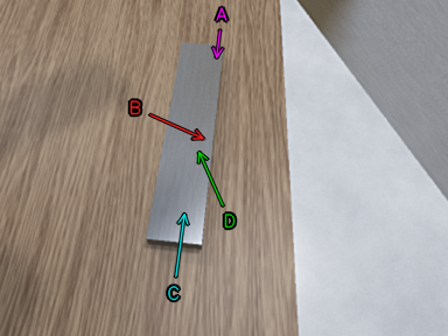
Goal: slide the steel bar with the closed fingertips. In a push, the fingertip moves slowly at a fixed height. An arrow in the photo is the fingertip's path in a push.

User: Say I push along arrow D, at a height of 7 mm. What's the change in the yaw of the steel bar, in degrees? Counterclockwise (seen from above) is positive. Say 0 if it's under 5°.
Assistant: -10
